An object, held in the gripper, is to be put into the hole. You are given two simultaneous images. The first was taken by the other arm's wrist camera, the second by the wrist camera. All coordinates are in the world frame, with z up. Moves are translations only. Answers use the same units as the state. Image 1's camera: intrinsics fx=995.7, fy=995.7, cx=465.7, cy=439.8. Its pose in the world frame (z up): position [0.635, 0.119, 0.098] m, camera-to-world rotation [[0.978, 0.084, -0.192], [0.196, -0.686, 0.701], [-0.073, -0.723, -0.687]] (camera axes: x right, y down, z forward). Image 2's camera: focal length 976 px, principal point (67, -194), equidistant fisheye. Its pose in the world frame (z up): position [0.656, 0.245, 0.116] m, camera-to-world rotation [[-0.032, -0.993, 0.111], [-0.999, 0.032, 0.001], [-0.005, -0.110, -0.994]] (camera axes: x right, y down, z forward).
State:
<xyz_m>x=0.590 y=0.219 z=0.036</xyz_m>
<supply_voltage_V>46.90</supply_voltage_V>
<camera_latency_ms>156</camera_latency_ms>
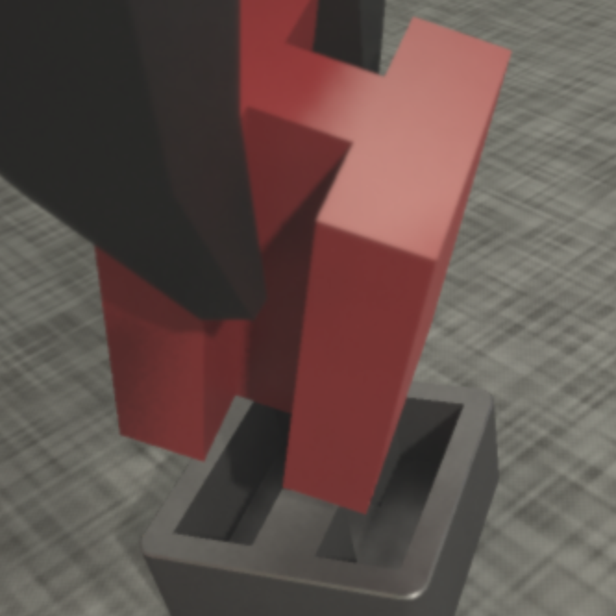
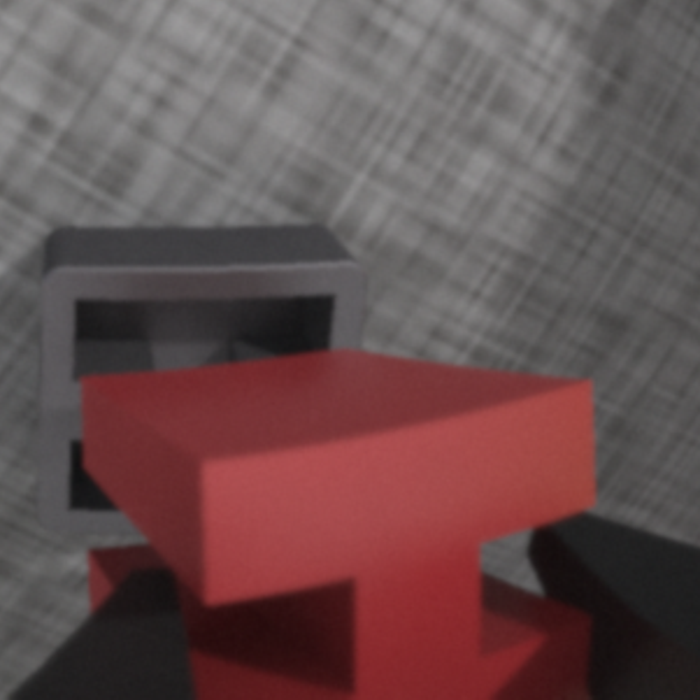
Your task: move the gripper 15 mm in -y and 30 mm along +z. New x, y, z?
x=0.590 y=0.204 z=0.066

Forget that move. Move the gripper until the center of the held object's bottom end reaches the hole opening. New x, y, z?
x=0.593 y=0.220 z=0.016
